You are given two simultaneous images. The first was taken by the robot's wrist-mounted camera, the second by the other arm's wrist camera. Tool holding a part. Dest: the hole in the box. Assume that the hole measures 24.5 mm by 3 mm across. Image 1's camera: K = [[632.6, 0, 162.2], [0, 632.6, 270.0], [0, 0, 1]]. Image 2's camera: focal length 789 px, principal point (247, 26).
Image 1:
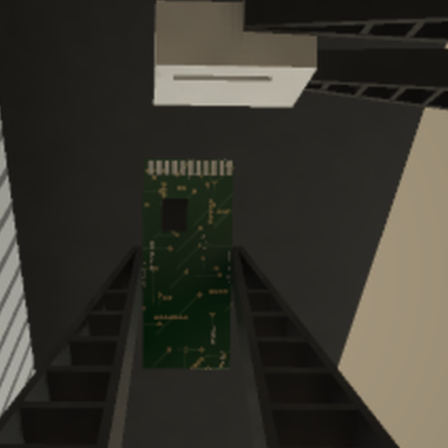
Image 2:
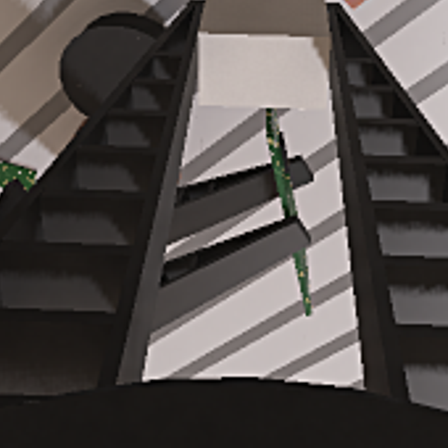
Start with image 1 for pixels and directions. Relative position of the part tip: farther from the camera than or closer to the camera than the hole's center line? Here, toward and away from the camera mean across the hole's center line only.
farther

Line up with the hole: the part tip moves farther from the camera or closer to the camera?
closer

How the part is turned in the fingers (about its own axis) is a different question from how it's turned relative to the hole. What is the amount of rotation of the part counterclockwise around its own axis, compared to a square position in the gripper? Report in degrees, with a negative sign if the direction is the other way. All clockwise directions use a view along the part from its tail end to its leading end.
-6

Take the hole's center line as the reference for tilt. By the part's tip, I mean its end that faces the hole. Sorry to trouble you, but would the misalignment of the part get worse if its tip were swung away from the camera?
No

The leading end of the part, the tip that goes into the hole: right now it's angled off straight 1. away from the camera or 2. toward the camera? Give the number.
2

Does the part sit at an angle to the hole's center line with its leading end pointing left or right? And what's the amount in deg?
1° right

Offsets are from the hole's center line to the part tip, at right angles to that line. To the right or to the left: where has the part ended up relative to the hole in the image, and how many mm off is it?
To the left, 8.6 mm

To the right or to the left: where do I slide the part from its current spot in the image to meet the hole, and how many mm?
To the right, 8.6 mm

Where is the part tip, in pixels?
(188, 159)

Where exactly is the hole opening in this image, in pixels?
(222, 78)

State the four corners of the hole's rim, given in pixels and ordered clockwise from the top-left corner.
(173, 74), (273, 76), (270, 81), (173, 79)

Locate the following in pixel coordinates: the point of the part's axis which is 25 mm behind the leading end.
(187, 256)

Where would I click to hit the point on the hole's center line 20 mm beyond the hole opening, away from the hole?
(223, 157)

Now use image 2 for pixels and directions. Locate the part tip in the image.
(268, 112)

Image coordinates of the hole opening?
(238, 58)

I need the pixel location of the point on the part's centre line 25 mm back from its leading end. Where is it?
(287, 195)

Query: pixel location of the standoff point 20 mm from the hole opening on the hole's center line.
(236, 134)

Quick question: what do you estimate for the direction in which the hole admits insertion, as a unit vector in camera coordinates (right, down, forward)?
[0.02, -0.91, -0.41]

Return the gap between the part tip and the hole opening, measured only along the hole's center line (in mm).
18.5

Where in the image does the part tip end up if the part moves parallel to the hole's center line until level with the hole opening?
(271, 44)

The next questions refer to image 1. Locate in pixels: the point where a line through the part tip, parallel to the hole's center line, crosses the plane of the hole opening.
(188, 89)
